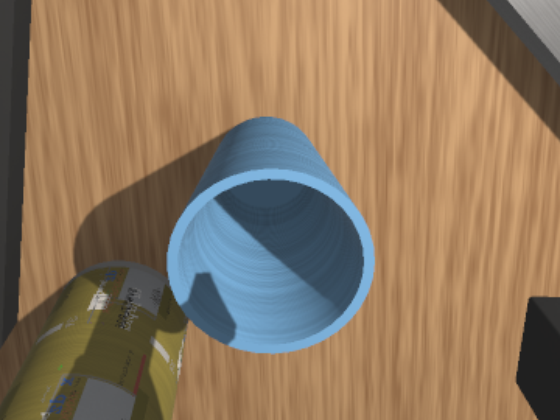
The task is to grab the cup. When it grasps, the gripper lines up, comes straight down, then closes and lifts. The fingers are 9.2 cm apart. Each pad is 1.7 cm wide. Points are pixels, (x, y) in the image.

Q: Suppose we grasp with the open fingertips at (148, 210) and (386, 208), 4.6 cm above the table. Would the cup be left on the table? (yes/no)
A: no
